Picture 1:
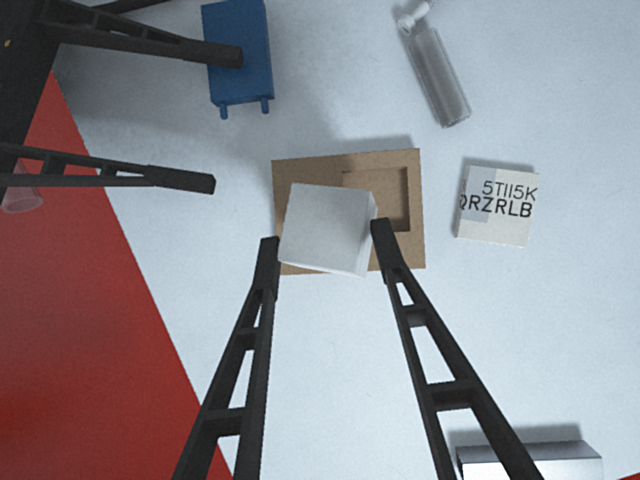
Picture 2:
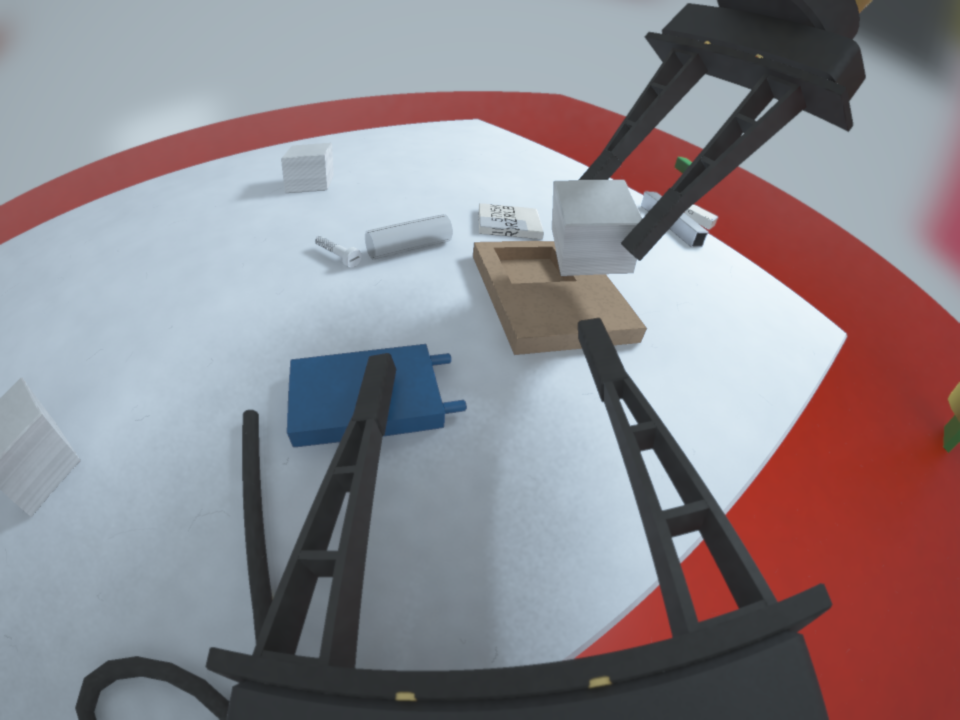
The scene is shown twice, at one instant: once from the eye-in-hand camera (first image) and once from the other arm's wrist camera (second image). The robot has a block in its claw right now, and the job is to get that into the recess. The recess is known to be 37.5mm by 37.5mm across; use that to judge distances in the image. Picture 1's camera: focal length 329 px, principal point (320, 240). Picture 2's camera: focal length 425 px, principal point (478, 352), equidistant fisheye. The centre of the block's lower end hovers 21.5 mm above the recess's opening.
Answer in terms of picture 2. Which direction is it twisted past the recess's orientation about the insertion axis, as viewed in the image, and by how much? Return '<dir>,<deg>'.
clockwise,13
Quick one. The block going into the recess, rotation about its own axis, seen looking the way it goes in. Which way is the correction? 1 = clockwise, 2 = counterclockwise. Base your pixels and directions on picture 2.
2
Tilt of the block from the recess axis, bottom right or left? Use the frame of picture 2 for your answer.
Right
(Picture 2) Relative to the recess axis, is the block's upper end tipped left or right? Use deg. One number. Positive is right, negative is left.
-6
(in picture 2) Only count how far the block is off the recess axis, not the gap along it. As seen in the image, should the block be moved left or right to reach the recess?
Left
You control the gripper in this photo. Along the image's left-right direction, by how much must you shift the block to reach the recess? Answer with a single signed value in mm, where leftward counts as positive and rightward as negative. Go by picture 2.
+28.0 mm
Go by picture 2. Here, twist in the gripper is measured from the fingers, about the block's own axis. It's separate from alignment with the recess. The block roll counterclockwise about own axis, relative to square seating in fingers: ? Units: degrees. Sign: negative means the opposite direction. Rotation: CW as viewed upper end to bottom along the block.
-20
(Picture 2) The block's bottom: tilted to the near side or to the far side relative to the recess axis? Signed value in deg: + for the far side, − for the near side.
14
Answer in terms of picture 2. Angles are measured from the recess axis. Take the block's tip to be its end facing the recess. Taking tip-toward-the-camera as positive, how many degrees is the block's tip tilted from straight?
-14 degrees
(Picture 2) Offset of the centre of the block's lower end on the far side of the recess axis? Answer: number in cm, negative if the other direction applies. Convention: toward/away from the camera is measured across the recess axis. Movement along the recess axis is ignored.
-1.02
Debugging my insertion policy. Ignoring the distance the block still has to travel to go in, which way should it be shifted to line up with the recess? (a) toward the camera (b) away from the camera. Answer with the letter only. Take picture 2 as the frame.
b
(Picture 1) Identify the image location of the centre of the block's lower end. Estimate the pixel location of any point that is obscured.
(337, 238)
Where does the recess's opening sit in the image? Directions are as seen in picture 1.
(375, 201)
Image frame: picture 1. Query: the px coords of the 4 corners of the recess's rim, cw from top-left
(341, 171), (407, 166), (410, 231), (345, 235)
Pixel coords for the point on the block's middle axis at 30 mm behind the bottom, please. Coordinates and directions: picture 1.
(322, 226)
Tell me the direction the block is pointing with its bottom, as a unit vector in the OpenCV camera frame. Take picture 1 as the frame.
[0.27, 0.17, 0.95]
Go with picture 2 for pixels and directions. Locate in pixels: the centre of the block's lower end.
(590, 250)
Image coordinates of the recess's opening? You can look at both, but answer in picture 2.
(534, 263)
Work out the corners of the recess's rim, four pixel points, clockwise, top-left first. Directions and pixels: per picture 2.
(493, 247), (552, 246), (577, 281), (511, 283)
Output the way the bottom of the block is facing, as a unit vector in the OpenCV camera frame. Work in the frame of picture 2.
[0.08, 0.57, 0.82]
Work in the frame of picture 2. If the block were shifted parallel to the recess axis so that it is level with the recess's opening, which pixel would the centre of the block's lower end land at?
(581, 285)
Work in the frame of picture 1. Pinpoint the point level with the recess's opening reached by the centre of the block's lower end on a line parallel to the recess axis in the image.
(339, 237)
